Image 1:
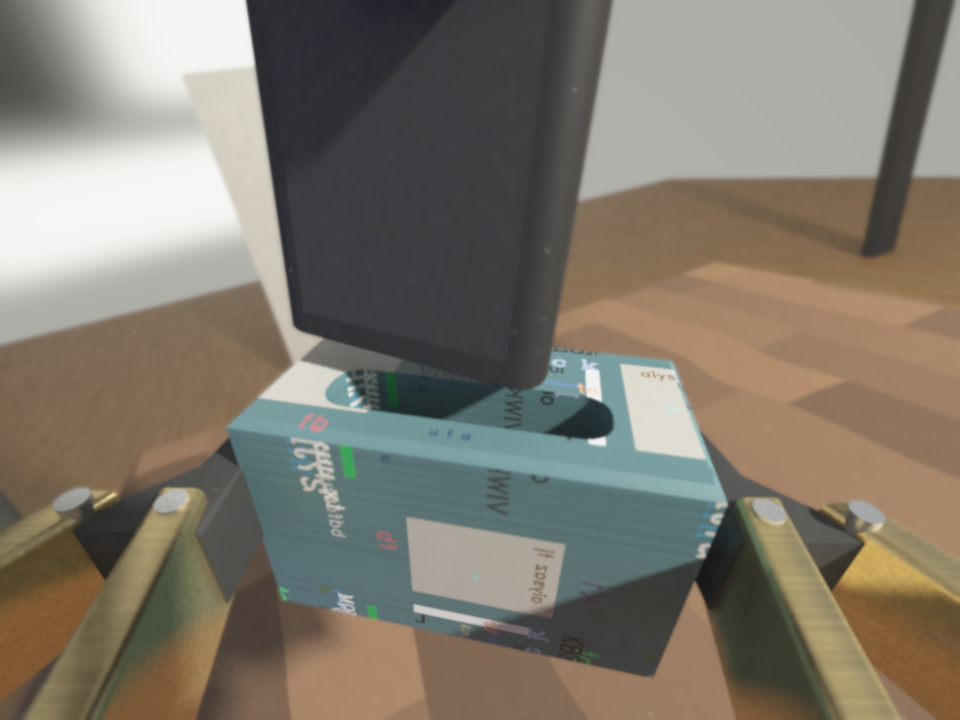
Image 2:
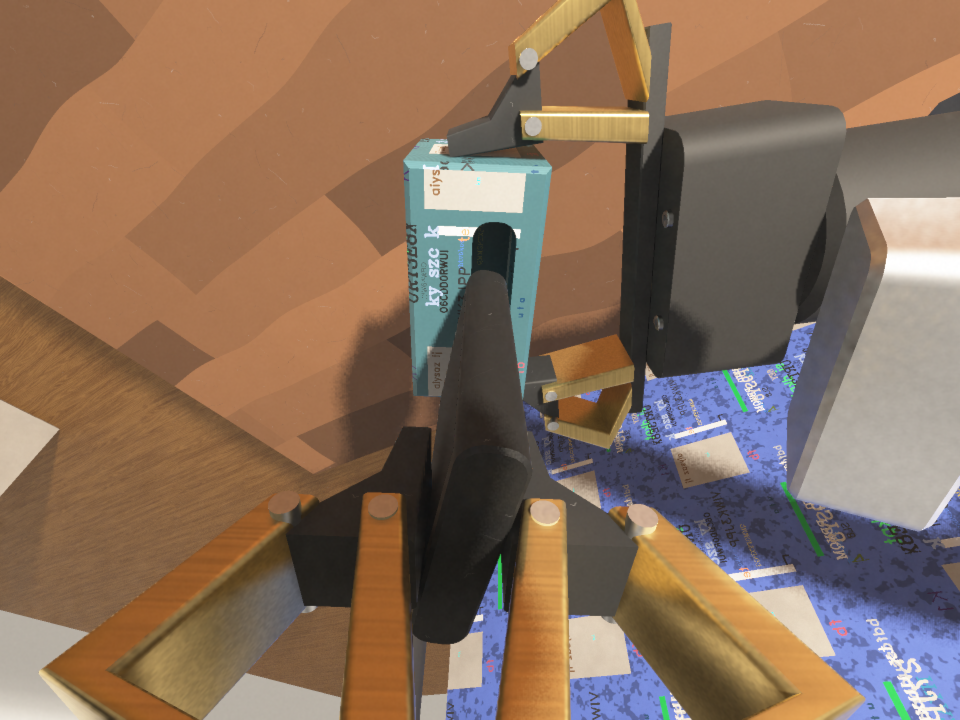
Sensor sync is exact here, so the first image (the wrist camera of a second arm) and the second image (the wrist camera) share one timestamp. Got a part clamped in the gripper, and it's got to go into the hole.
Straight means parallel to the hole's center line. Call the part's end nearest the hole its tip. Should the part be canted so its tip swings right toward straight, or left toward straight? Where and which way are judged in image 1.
Right
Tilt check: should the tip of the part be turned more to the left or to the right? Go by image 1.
right
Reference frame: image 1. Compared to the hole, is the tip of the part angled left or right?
Left.
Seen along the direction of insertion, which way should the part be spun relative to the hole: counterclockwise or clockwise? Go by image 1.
It should be spun counterclockwise.
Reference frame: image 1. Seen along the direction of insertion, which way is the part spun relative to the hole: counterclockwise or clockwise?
It's spun clockwise.
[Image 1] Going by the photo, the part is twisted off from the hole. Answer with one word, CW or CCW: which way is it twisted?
CW
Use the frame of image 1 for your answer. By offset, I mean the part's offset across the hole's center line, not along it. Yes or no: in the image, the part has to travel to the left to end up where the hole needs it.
No
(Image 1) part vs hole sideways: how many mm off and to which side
9.2 mm, left
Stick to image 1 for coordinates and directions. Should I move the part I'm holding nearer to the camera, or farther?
I should move it nearer.
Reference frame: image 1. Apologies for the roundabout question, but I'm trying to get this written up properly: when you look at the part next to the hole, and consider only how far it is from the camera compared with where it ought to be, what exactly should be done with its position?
Move it closer to the camera
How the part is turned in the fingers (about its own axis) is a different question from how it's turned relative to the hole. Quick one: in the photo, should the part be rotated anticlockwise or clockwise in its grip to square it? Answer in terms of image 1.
It should be rotated anticlockwise in its grip.
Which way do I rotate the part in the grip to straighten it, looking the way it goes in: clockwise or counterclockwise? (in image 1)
counterclockwise
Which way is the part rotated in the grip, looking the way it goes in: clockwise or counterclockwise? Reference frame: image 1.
clockwise
